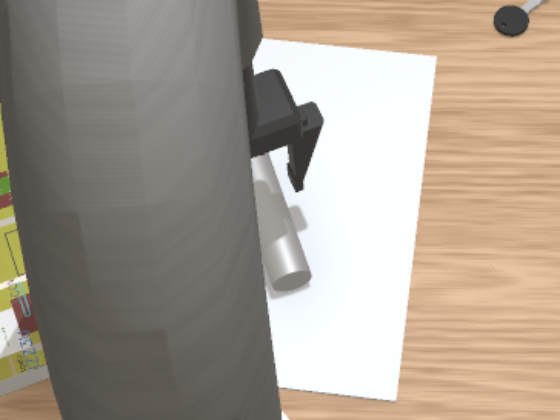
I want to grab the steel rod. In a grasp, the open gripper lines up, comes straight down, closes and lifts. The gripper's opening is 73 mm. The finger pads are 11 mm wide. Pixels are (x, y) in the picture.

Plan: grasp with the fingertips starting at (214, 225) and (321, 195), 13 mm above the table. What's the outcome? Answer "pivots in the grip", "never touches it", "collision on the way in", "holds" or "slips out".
holds
